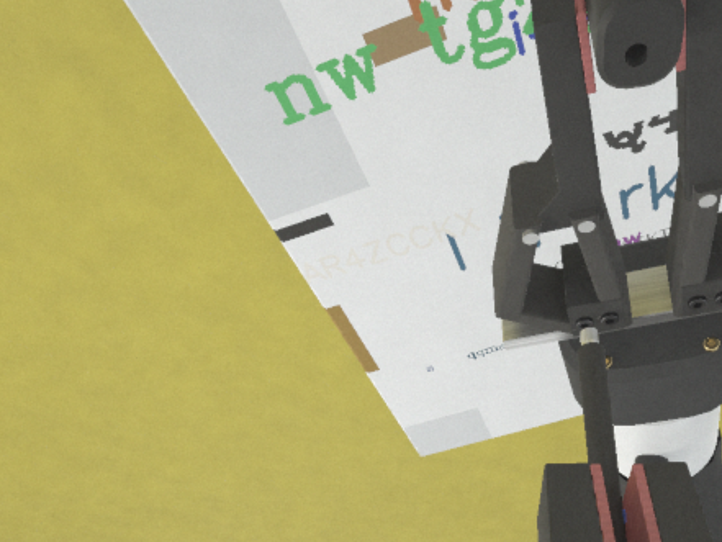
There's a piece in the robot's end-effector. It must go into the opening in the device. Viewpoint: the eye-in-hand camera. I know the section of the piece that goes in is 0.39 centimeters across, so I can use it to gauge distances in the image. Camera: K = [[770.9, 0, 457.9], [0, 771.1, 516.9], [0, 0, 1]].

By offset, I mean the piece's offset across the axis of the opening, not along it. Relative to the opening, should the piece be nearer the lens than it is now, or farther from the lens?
Nearer
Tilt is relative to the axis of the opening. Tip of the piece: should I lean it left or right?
Left.
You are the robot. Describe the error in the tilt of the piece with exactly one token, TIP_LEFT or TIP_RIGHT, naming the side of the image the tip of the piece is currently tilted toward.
TIP_RIGHT
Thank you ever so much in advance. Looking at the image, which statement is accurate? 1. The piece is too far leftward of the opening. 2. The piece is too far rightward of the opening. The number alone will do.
1
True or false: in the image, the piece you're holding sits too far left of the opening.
True
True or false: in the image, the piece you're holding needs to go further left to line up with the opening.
False
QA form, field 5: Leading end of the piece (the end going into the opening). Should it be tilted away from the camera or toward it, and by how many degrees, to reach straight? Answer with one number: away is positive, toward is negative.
5°
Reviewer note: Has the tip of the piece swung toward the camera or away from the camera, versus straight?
The tip has swung 5° toward the camera.
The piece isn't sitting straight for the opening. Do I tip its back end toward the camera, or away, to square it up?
Toward
